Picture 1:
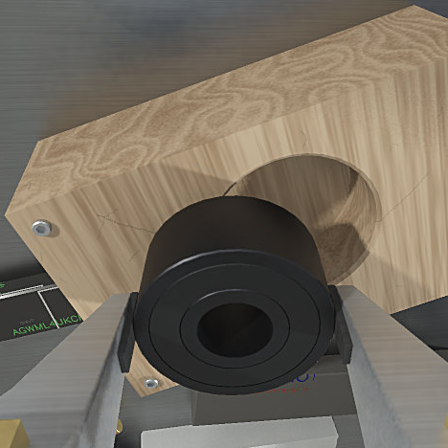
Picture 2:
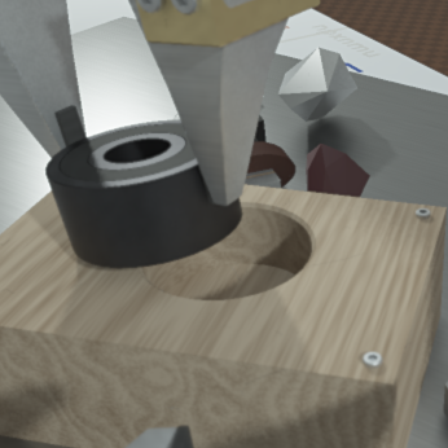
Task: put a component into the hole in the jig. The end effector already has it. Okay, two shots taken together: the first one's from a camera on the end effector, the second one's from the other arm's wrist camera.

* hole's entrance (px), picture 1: (295, 234)
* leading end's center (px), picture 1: (232, 270)
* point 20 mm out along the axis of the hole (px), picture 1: (319, 290)
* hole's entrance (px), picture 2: (227, 246)
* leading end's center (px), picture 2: (159, 225)
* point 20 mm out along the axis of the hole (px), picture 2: (216, 174)
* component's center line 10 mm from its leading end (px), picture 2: (148, 188)
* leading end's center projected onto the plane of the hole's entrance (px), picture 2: (162, 240)
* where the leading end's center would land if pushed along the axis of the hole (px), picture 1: (230, 259)
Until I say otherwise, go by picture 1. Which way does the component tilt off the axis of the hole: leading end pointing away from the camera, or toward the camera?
away
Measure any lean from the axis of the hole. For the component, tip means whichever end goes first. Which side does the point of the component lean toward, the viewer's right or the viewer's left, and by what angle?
The viewer's right, 6°
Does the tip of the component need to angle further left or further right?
Further left
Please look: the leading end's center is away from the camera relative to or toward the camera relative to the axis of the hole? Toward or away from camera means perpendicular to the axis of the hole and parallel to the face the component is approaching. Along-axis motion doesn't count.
away
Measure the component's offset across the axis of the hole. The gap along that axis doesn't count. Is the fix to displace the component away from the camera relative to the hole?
No
